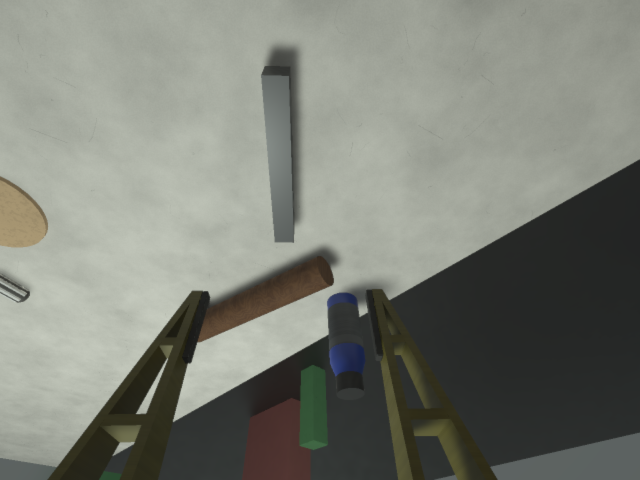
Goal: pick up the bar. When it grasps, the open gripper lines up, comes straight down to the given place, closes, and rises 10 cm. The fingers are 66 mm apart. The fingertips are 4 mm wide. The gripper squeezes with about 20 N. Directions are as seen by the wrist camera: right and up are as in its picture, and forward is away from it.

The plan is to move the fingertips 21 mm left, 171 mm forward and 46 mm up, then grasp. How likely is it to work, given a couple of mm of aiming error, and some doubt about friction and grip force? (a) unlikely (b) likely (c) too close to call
b
